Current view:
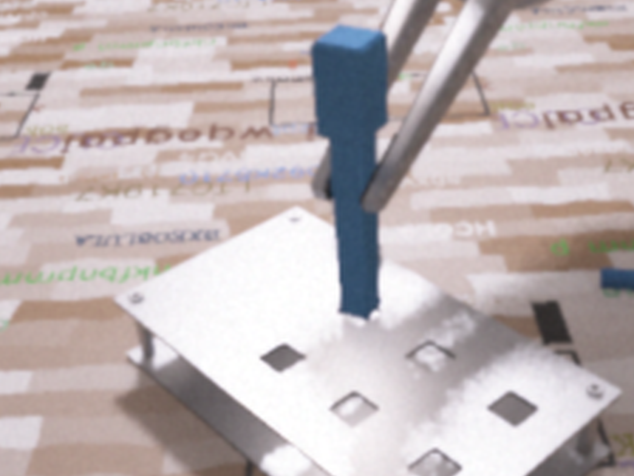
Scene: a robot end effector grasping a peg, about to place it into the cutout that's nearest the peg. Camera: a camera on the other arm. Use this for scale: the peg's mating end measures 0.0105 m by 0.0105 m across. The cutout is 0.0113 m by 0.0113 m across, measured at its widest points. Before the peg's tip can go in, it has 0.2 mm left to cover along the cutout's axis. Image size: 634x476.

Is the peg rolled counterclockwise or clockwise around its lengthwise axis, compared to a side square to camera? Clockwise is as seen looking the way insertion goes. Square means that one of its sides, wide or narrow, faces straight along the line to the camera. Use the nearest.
Clockwise
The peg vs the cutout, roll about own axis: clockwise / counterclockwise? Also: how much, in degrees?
Can't tell exactly from this view: somewhere between 1° counterclockwise and 34° counterclockwise. I'd look again from closer, or from another side.
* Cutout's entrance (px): [358, 311]
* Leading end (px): [360, 309]
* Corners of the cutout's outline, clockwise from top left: [332, 311], [358, 295], [383, 311], [357, 327]
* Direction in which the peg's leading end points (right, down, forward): [0.03, 0.80, 0.60]
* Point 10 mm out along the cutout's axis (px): [357, 285]
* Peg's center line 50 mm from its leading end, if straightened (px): [354, 169]
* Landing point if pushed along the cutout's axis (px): [360, 309]
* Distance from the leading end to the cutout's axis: 1.1 mm
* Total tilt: 0°
